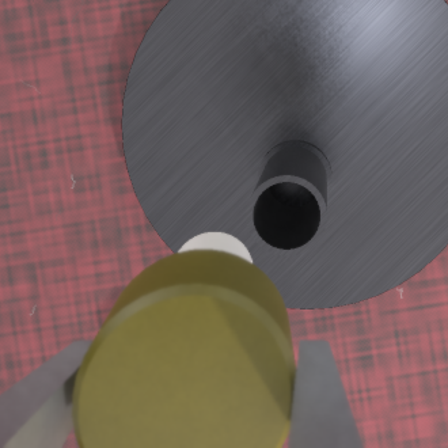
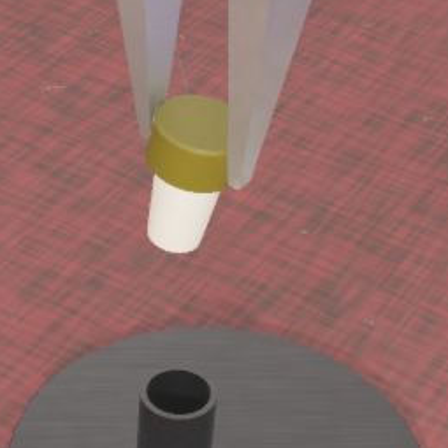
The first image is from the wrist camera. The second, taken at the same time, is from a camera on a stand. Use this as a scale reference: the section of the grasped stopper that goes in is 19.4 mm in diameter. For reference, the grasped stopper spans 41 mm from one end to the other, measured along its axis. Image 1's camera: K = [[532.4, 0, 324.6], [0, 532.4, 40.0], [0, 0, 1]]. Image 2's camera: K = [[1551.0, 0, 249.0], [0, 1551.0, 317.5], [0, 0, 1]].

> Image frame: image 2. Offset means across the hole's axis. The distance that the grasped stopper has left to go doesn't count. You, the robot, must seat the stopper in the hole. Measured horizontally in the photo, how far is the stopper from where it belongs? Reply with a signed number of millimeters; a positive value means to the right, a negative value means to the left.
-4.9 mm
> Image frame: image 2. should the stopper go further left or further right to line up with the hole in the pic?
further right
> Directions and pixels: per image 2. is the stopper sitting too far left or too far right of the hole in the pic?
too far left
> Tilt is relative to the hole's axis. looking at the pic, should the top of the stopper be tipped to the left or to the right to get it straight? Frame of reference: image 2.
left
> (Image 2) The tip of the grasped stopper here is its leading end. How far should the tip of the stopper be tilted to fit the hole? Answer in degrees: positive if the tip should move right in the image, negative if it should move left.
+8°
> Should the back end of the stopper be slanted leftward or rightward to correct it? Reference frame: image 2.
It should be slanted leftward.
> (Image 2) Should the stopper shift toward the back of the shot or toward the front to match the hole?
Toward the front
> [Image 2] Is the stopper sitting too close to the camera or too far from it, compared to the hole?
Too far
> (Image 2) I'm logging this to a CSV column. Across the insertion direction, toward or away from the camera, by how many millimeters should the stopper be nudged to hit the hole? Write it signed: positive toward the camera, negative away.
11.5
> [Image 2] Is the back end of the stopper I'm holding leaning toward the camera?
Yes.
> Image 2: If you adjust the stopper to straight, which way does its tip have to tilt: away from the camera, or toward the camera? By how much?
Toward the camera, 2 degrees
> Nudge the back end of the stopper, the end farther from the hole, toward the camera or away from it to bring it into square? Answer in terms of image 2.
Away from it
